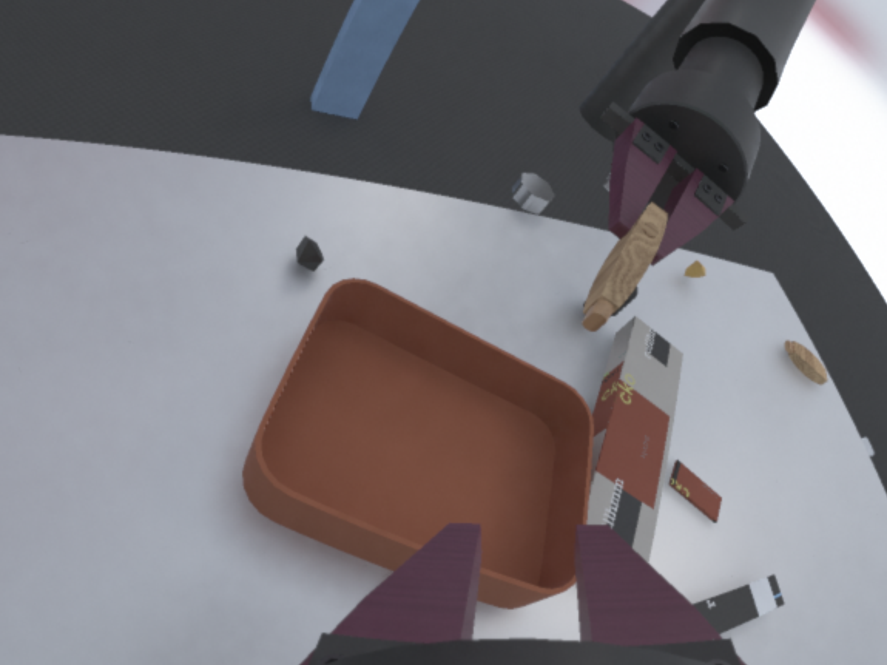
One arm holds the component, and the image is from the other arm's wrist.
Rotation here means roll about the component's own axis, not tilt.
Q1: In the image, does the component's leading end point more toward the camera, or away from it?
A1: Toward
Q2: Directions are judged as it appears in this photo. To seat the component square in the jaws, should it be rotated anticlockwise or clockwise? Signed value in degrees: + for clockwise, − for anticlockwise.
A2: 5
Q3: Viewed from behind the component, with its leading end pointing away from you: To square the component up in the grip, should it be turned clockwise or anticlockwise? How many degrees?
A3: Anticlockwise, 5°
